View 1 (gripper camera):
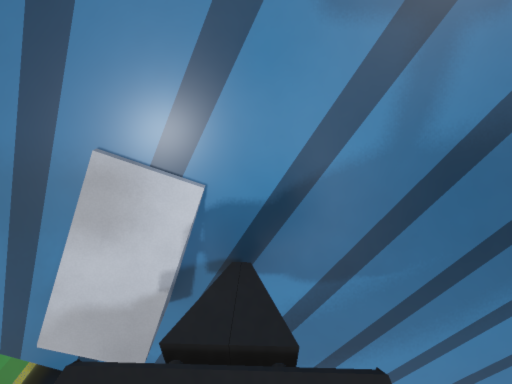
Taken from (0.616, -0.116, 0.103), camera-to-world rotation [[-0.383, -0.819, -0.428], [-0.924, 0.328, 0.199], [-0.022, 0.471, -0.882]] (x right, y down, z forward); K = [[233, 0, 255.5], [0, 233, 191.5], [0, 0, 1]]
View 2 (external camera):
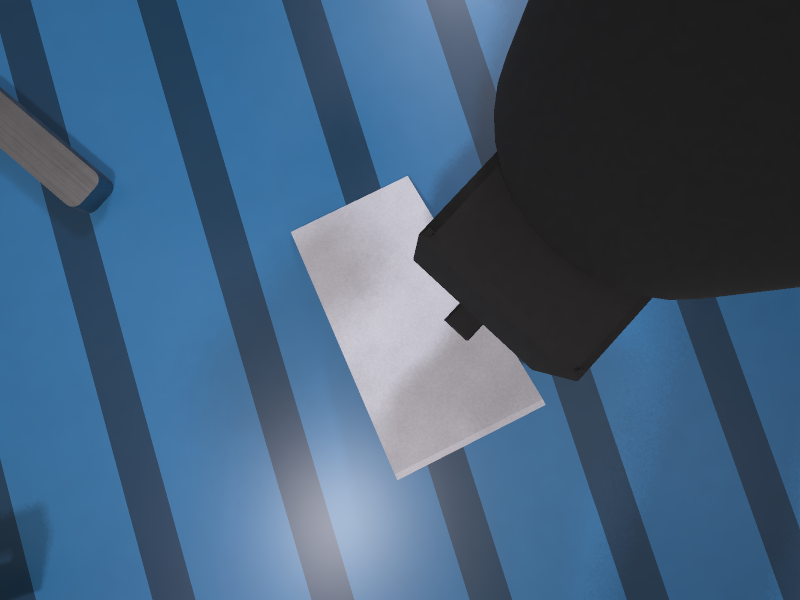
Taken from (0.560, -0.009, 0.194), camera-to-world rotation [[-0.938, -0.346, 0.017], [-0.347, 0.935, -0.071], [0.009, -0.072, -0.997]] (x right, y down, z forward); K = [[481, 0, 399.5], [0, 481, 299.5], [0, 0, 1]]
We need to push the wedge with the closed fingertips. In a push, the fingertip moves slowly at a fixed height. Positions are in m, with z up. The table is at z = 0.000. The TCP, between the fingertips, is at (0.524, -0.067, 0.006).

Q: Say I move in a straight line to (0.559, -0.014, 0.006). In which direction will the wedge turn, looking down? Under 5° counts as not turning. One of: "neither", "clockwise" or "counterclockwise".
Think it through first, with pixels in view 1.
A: The push goes from (241, 270) to (130, 252).
In view 1, it goes mostly left.
The center of mass is at (124, 274). Projected to the push's height, it's at (131, 264).
The push's line passes above the center of mass.
Pushing left, above the center of mass, turns it counterclockwise.
Answer: counterclockwise
